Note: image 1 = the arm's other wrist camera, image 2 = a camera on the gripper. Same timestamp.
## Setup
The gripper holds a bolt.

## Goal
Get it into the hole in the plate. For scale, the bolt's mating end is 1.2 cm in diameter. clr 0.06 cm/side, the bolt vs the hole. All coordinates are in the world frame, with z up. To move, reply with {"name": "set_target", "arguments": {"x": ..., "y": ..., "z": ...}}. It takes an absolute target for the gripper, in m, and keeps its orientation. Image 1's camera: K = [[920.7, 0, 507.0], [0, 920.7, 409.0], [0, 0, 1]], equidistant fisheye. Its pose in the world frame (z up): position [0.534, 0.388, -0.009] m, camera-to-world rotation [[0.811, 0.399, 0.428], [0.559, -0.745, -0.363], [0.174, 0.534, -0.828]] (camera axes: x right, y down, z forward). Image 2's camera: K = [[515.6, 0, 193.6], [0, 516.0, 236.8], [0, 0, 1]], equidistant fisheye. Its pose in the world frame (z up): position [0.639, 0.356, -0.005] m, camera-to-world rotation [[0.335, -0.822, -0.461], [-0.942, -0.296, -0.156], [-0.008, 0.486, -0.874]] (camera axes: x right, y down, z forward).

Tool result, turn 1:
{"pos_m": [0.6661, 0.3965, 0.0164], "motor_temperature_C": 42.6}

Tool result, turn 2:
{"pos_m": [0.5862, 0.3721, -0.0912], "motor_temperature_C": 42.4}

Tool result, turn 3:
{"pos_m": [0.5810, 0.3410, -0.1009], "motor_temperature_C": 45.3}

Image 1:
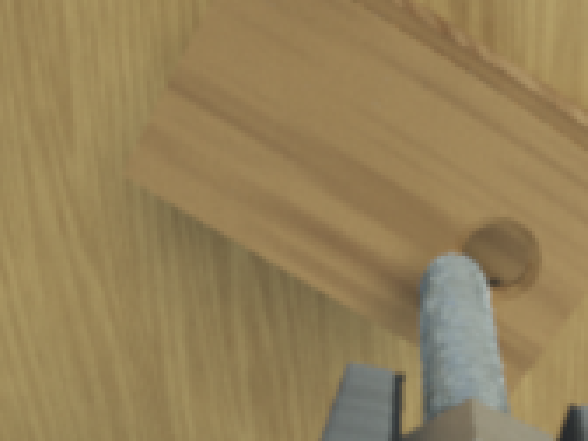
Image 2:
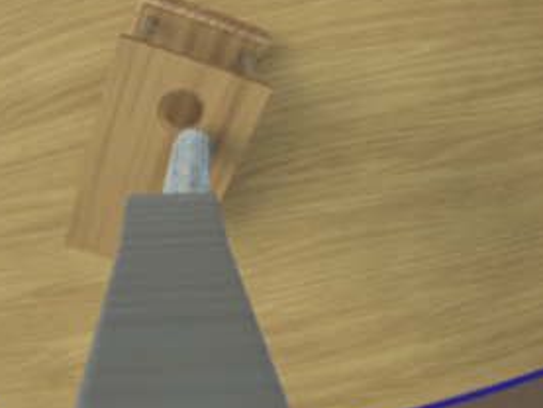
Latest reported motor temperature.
45.3 C
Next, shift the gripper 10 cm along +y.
{"name": "set_target", "arguments": {"x": 0.5810, "y": 0.4410, "z": -0.1009}}
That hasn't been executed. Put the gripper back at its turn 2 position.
{"name": "set_target", "arguments": {"x": 0.5862, "y": 0.3721, "z": -0.0912}}
